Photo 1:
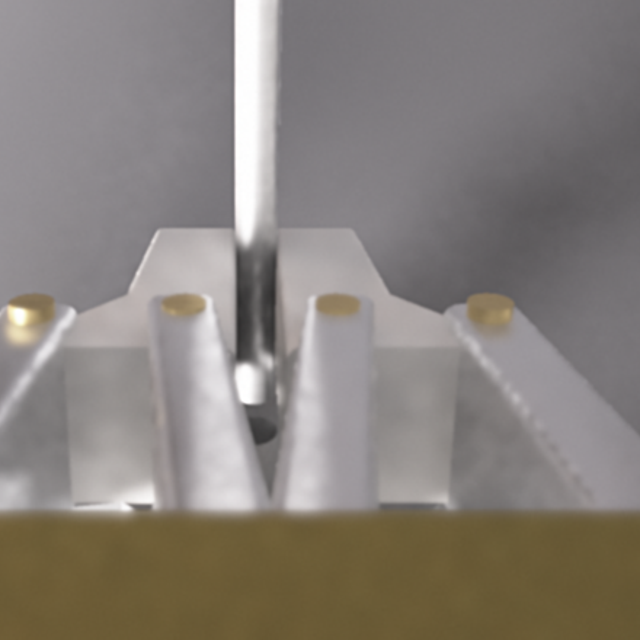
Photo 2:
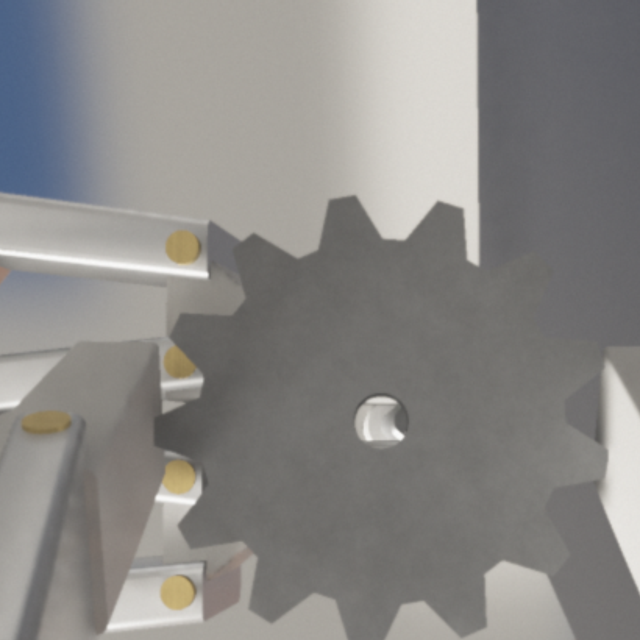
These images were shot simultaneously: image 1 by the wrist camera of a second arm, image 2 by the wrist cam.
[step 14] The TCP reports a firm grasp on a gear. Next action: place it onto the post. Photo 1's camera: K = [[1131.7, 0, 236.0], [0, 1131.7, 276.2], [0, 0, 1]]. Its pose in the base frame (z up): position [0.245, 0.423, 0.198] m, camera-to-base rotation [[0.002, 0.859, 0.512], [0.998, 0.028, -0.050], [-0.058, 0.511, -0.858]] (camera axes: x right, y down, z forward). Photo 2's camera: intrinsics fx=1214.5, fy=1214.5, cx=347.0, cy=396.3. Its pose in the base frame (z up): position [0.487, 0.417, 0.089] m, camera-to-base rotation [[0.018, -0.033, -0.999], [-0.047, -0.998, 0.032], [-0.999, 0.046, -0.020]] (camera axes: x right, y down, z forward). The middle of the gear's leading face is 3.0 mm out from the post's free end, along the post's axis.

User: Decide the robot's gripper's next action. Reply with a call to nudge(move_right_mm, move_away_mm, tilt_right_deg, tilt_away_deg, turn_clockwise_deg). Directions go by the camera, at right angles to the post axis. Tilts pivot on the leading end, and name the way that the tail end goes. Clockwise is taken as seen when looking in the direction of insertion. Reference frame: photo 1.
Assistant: nudge(0.2, 3.6, -1, 1, 0)

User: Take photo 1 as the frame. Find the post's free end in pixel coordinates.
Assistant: (254, 395)

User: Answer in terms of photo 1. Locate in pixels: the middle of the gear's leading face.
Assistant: (252, 430)

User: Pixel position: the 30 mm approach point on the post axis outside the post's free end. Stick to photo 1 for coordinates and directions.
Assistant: (253, 566)

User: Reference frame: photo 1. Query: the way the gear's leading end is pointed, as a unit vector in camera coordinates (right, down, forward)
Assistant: [-0.02, -0.88, -0.47]

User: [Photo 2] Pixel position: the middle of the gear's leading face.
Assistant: (381, 423)

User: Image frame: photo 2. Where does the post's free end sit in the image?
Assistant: (409, 421)

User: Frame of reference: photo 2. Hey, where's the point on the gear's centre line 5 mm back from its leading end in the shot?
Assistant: (381, 421)

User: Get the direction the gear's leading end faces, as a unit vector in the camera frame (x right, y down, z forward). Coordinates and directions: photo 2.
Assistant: [0.03, 0.05, 1.00]

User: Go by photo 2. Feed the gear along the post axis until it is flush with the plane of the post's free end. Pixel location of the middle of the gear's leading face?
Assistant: (380, 423)

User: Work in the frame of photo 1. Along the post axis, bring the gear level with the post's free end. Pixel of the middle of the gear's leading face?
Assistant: (253, 411)
